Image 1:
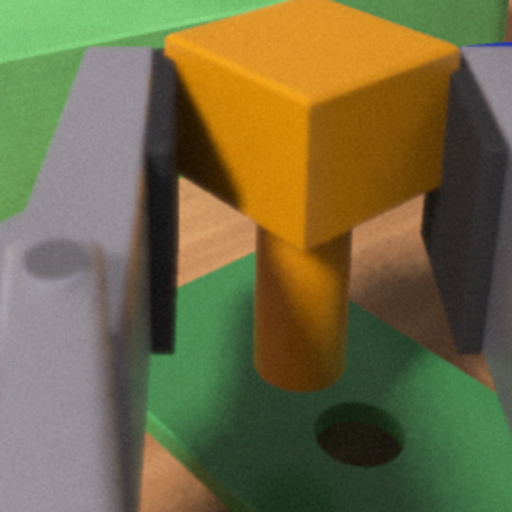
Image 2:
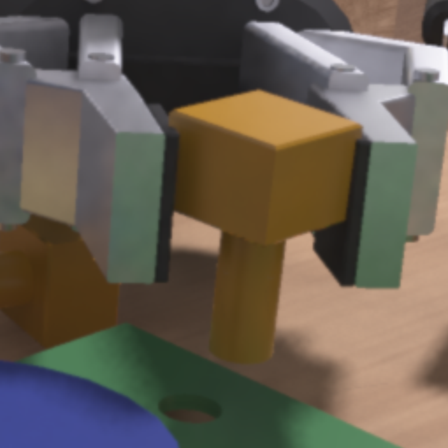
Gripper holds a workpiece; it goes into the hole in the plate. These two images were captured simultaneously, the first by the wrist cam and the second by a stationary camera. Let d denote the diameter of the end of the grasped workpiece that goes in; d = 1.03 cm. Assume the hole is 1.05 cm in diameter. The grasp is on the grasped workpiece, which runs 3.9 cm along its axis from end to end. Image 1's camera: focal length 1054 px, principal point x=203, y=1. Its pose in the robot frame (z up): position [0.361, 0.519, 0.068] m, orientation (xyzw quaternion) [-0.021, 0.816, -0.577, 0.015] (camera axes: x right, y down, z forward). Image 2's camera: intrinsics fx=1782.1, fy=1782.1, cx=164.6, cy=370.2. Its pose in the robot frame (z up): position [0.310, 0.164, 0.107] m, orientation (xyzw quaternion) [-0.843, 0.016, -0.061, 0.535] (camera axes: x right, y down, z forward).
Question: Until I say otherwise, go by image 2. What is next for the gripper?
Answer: Move the workpiece 7.1 mm left and 1.8 mm towards the camera. Then slide it straight in.

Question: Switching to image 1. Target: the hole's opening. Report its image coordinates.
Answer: x=359, y=433

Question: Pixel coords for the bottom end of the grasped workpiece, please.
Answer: x=299, y=361

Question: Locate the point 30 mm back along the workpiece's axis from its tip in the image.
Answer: x=307, y=119

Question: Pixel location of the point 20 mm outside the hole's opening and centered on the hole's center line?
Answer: x=368, y=286

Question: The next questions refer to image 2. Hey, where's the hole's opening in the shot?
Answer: x=190, y=408

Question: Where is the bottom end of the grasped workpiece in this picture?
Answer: x=240, y=350

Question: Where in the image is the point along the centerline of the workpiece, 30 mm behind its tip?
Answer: x=260, y=172

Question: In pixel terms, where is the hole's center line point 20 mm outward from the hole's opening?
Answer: x=201, y=294

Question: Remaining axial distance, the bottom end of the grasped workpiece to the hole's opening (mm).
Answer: 10.3 mm

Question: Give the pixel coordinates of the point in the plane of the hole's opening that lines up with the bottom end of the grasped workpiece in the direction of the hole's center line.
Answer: x=234, y=408

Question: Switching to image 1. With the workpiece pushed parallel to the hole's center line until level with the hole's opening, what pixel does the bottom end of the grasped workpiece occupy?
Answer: x=296, y=434

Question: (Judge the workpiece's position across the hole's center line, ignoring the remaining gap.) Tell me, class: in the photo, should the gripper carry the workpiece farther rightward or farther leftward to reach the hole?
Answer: It should carry it farther rightward.

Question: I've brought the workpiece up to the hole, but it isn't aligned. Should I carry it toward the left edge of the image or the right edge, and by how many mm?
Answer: The right edge, 7.2 mm
